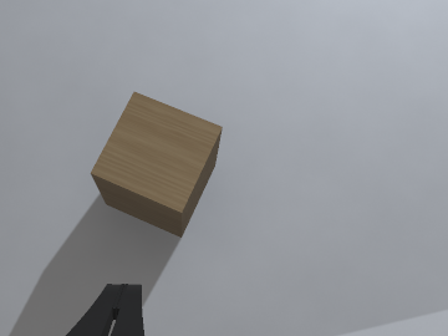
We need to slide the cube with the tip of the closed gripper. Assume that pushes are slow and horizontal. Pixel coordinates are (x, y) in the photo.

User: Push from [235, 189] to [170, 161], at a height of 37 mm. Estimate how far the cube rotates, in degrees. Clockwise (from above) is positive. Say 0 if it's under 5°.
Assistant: 0
